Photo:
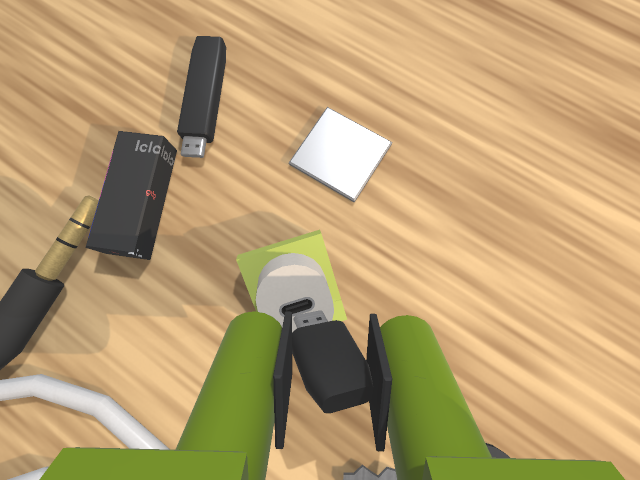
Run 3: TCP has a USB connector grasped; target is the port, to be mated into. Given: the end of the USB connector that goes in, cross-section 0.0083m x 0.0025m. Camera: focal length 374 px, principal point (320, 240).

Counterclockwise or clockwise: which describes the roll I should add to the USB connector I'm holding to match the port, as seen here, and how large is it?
Counterclockwise, 16°.
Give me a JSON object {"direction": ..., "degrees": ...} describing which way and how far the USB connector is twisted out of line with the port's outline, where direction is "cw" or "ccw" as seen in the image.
{"direction": "cw", "degrees": 16}
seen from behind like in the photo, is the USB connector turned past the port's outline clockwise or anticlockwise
clockwise
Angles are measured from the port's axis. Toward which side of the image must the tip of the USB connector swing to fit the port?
Right
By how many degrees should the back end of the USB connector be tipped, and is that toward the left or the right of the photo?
12°, toward the left.
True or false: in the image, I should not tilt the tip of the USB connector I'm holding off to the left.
True
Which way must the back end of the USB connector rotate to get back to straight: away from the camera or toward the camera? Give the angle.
Toward the camera, 14°
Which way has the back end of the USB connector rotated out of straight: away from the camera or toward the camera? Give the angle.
Away from the camera, 14°
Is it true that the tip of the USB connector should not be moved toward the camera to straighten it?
Yes
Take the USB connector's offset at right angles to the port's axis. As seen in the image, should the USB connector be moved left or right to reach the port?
Left
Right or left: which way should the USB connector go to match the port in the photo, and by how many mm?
Left, 3 mm
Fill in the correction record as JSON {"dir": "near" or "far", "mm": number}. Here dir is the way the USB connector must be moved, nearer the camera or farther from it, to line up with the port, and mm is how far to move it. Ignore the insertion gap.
{"dir": "far", "mm": 1}
